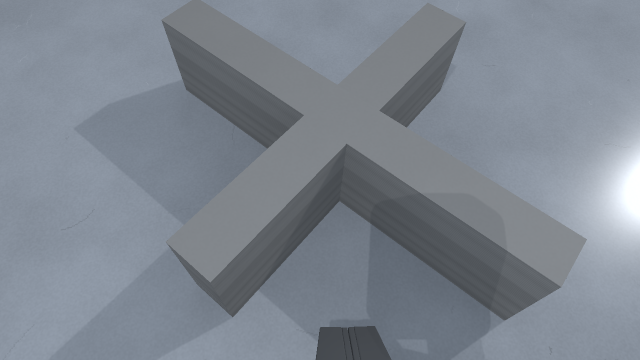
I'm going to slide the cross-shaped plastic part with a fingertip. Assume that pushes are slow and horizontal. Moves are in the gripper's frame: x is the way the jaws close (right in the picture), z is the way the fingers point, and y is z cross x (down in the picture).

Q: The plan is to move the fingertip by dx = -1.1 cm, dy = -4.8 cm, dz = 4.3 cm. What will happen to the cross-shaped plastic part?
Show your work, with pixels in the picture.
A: The push goes from (347, 350) to (303, 147).
In the picture, it goes mostly up.
The center of mass is at (338, 146). Projected to the push's height, it's at (337, 159).
The push's line passes left of the center of mass.
Pushing up, left of the center of mass, turns it clockwise.
Answer: It slides, and turns clockwise by about 25° (seen from above).
